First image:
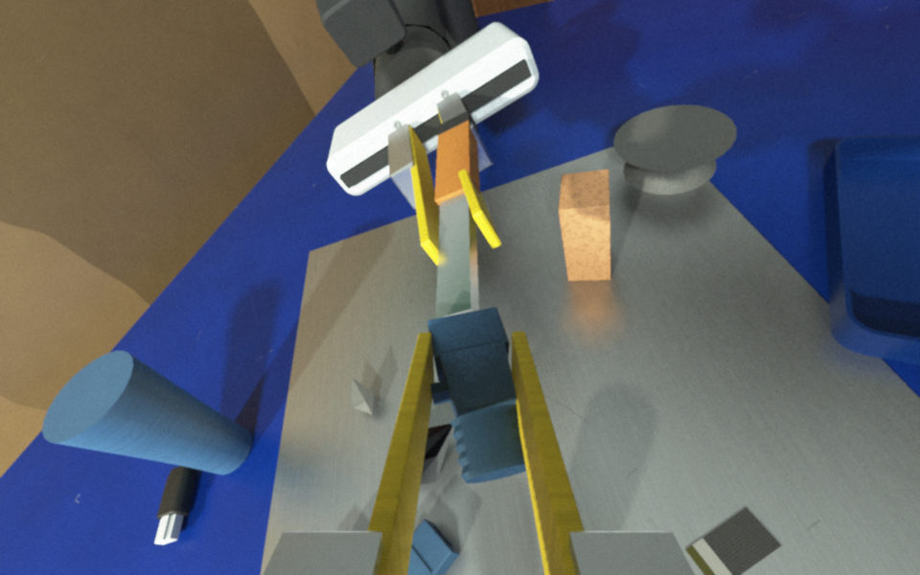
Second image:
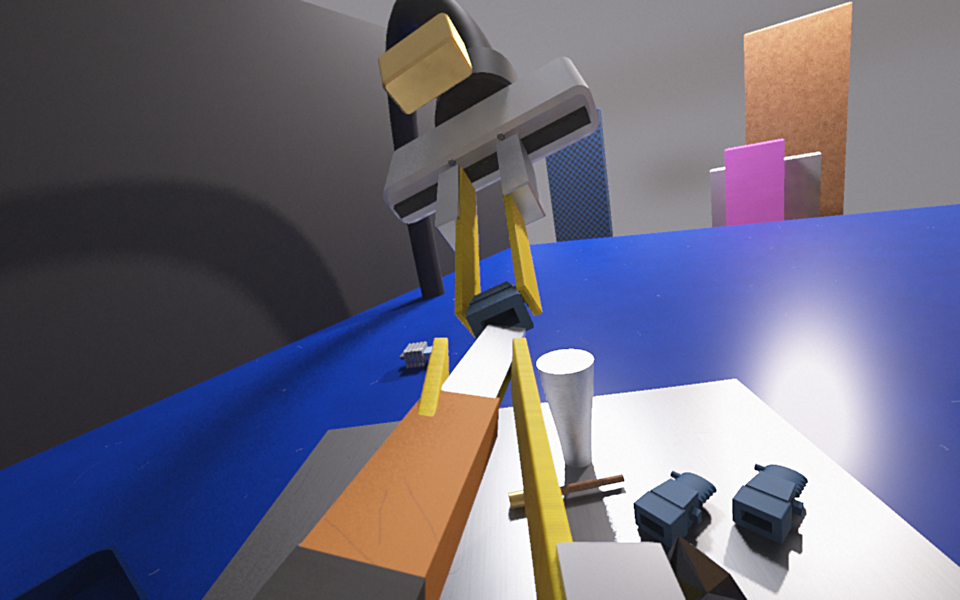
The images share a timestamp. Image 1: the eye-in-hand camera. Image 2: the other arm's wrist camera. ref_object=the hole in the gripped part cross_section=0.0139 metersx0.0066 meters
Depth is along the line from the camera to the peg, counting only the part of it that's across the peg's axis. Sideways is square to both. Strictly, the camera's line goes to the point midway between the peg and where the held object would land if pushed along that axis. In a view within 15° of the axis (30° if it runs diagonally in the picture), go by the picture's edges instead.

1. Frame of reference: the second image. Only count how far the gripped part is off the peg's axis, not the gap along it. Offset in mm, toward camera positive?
1 mm
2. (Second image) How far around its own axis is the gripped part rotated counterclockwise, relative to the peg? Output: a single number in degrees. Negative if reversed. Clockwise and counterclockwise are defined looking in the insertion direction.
-26.6
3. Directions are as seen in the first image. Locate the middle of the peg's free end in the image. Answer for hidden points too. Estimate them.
(457, 318)
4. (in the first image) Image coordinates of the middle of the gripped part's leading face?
(463, 327)
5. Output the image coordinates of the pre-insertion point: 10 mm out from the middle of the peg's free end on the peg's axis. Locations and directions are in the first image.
(457, 344)
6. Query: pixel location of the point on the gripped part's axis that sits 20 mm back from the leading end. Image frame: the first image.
(477, 381)
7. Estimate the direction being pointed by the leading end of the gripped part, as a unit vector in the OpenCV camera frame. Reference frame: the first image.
[-0.21, -0.73, 0.65]
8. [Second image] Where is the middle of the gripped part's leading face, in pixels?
(500, 322)
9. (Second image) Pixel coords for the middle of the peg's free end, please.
(506, 334)
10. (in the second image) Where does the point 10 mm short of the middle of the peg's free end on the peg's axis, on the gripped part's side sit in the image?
(511, 326)
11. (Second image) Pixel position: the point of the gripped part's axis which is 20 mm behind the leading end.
(498, 308)
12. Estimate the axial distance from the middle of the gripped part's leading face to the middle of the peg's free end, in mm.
6
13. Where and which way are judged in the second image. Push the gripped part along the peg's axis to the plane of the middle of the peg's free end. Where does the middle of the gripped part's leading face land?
(497, 326)
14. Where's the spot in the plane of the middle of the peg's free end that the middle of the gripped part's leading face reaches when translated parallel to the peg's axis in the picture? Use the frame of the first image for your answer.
(463, 312)
